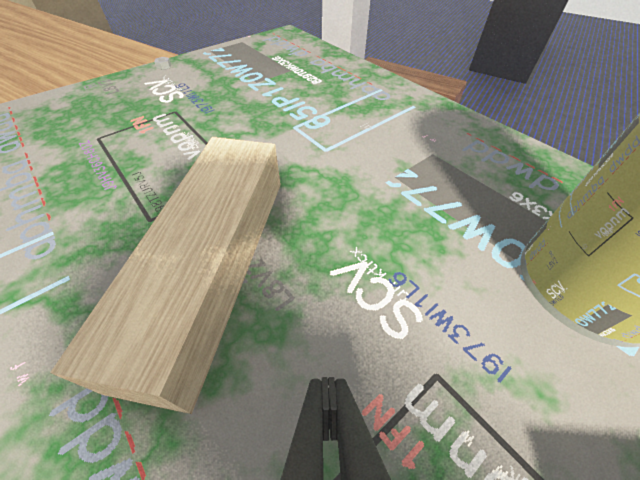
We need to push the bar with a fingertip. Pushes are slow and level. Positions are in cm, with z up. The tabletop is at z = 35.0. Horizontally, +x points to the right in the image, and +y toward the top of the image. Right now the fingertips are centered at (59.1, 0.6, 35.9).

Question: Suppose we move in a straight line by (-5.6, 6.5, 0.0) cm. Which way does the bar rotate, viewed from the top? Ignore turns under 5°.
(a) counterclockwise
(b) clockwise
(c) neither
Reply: c

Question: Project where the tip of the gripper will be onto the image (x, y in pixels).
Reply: (217, 251)
